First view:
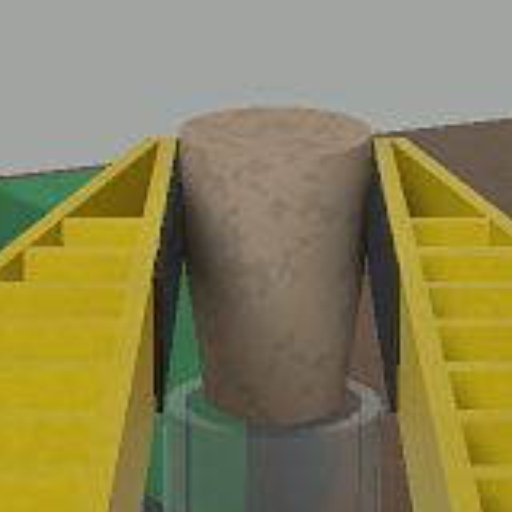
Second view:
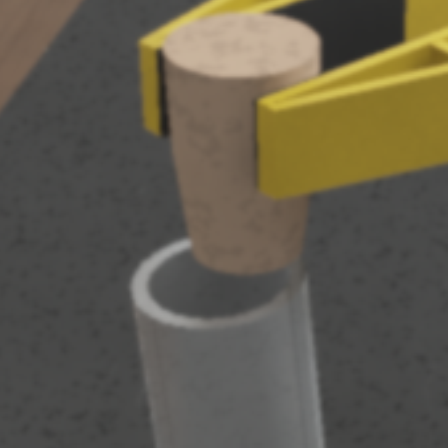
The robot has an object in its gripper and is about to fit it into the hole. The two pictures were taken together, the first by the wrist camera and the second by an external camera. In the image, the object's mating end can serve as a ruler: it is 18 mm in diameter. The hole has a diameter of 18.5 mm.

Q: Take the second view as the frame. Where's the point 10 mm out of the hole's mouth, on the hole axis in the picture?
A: (209, 211)
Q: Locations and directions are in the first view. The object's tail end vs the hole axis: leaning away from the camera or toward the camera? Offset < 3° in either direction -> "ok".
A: Toward
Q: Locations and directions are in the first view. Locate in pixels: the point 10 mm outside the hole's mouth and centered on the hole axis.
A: (274, 307)
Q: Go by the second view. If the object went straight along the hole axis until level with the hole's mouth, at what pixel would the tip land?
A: (249, 262)
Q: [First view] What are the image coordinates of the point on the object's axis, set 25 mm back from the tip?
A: (275, 158)
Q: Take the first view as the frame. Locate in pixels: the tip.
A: (274, 394)
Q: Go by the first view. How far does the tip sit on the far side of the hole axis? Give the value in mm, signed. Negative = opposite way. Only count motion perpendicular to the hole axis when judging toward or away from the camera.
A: -5
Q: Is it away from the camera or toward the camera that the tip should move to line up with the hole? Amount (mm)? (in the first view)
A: Away, 5 mm
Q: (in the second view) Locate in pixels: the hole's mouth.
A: (218, 278)
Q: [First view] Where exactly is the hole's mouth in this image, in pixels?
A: (273, 401)
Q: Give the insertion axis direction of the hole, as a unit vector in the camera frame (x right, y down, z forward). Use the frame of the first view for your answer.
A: [-0.01, 0.99, 0.12]
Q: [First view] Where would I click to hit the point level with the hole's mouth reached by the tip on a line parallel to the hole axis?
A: (274, 417)
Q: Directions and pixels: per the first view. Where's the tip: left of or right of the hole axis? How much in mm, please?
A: 0 mm
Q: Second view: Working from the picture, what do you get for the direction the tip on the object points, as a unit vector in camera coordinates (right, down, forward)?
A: [0.01, 0.80, 0.60]
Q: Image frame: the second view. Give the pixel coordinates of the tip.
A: (247, 247)
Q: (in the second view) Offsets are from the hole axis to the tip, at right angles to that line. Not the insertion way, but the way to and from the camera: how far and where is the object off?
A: 3 mm too far from the camera
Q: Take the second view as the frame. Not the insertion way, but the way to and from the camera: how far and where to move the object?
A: 3 mm closer to the camera
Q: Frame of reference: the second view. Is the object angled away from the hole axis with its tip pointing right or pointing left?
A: Left
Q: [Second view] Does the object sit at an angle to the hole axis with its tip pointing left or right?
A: Left
